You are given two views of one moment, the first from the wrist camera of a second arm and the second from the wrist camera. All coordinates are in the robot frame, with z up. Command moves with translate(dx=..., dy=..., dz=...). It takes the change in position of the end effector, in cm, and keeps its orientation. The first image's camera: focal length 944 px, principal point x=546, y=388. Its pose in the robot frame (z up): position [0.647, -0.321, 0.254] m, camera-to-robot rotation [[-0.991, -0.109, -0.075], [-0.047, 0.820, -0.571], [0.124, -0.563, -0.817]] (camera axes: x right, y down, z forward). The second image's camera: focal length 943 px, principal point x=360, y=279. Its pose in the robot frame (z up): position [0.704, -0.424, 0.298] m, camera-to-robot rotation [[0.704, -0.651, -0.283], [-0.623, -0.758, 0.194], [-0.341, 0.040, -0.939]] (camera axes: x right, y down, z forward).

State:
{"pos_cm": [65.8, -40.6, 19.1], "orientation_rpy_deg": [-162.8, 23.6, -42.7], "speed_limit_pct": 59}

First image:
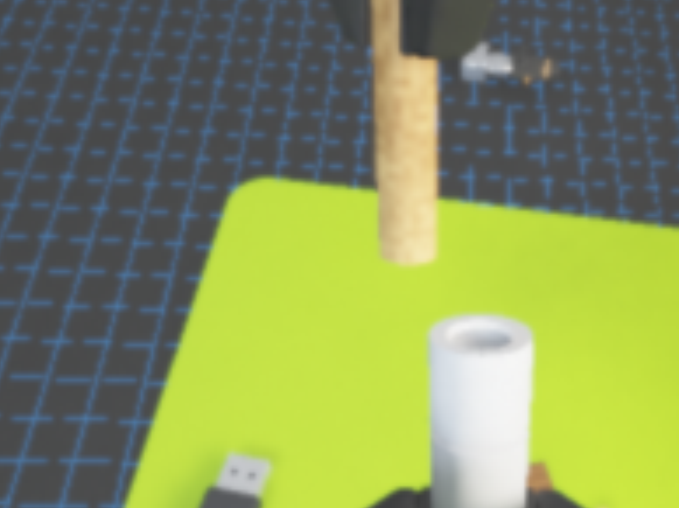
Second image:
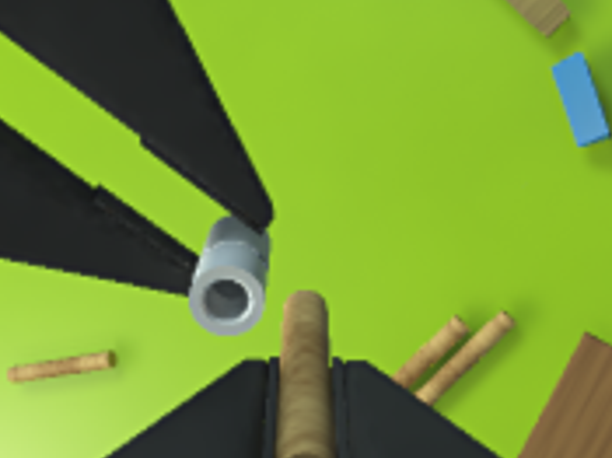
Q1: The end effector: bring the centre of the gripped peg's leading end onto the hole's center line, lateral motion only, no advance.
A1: translate(dx=-0.9, dy=0.7, dz=0.4)
